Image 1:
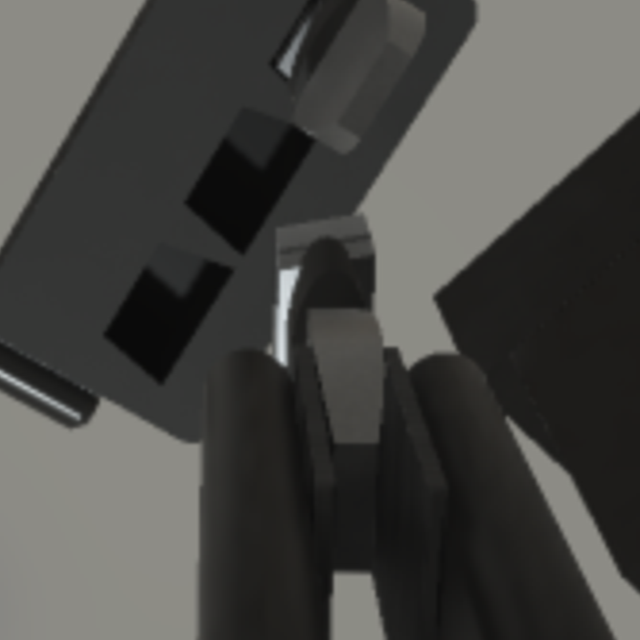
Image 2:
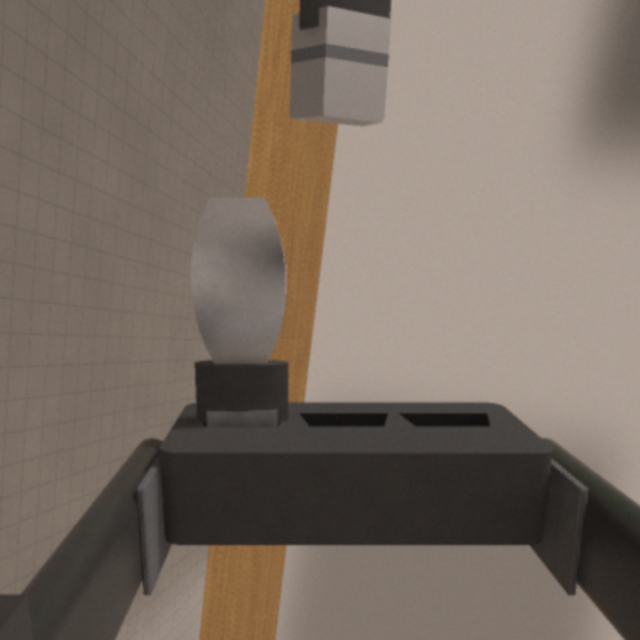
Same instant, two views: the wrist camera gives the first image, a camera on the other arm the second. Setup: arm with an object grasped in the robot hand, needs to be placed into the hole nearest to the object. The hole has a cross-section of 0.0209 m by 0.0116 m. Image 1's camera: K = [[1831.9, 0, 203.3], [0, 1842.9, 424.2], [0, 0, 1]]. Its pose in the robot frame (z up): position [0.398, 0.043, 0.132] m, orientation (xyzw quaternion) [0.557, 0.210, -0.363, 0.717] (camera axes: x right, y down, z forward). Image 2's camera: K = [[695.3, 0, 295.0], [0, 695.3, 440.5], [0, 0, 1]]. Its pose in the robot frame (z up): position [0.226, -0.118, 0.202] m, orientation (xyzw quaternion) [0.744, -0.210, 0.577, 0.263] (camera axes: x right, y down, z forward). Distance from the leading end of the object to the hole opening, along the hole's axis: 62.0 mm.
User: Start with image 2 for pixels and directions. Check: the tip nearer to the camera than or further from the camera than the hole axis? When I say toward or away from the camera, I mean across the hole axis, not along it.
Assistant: further

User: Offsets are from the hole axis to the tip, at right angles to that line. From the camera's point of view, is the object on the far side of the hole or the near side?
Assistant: The far side

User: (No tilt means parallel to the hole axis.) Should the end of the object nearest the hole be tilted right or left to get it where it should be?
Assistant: right

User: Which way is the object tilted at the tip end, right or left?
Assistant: Left

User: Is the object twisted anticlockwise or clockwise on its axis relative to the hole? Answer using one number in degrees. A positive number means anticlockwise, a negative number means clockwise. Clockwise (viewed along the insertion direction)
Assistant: 31

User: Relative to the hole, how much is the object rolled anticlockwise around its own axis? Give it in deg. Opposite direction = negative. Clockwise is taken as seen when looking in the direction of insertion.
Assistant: 31

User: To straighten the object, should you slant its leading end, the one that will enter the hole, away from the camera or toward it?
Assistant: toward
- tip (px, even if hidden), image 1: [316, 292]
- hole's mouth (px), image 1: [247, 175]
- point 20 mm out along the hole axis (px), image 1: [255, 206]
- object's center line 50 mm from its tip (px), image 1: [343, 453]
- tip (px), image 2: [340, 121]
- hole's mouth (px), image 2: [345, 419]
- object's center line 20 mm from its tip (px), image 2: [346, 8]
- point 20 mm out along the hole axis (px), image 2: [347, 330]
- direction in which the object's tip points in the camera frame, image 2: [-0.03, 0.95, 0.32]
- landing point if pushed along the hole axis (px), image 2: [335, 415]
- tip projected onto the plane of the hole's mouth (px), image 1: [276, 177]
